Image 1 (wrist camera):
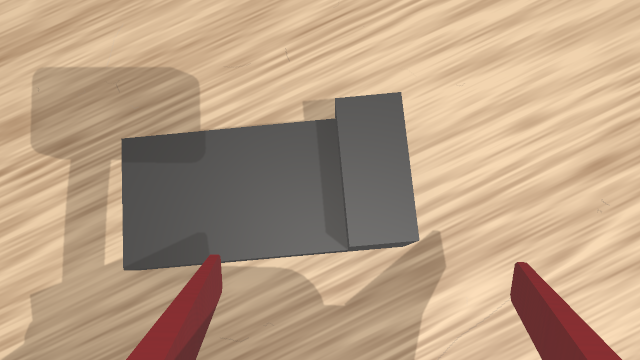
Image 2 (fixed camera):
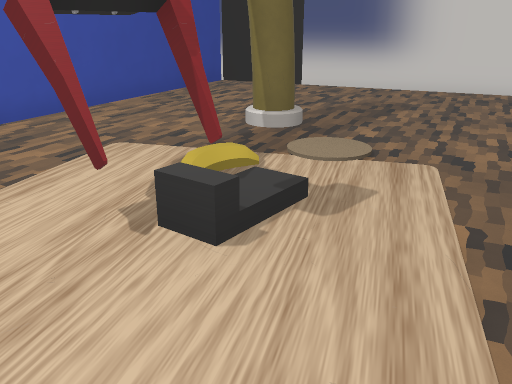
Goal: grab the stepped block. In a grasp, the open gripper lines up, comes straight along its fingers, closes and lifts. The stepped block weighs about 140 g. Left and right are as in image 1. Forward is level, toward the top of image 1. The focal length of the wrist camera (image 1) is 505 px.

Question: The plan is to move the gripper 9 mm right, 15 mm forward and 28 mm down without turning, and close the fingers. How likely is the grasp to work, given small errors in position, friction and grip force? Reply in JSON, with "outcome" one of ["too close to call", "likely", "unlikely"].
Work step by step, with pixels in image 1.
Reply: Open fingertips: (260, 234) and (509, 240)
Their height above the table: 22 mm
Way in: clear.
The fingers overlap it by 21 mm from their tips.
Width at the pads: 26 mm
Once gripped, the pads press on it head-on.
Weight: about 140 g
Center of mass: (288, 188)
The pads can hold that.
Answer: {"outcome": "likely"}
